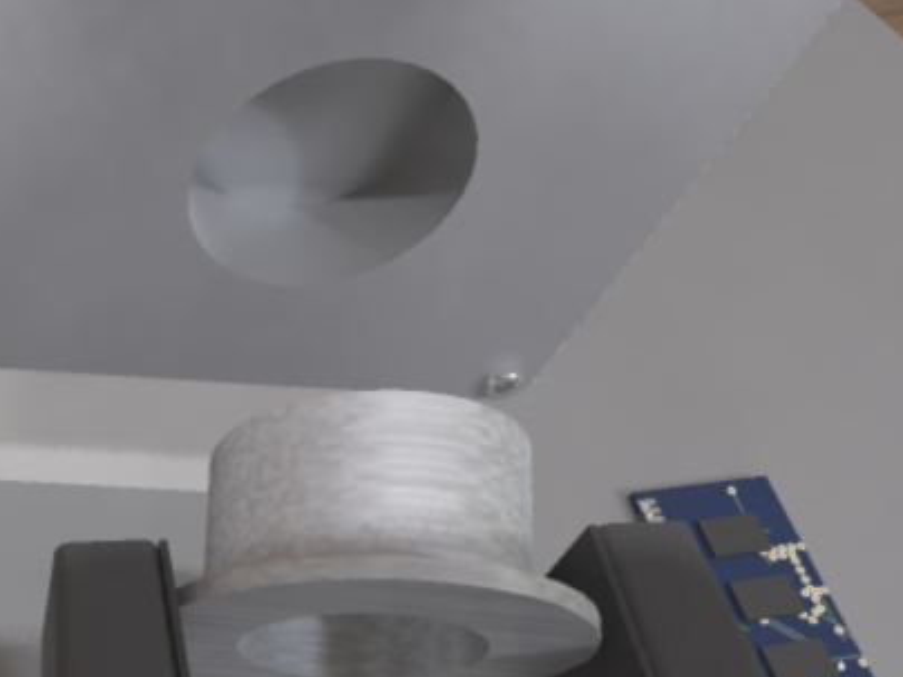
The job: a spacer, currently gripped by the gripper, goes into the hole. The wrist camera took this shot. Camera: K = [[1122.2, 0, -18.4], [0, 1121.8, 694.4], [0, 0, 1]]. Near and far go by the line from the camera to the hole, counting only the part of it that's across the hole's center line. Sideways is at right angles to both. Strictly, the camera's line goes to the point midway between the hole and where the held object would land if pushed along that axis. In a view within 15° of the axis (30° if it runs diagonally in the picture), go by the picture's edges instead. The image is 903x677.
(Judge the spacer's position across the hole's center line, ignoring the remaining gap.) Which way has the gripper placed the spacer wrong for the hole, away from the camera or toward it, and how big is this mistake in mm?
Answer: Away from the camera, 1.5 mm.
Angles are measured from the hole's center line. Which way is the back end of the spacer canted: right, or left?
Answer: It's canted left.
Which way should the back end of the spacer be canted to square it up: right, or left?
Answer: It should be canted right.
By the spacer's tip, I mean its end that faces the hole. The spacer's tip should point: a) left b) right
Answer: a
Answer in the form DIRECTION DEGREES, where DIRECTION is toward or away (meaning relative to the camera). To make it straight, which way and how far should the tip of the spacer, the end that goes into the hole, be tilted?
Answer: away 8
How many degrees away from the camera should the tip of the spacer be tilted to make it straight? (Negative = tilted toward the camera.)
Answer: 8°
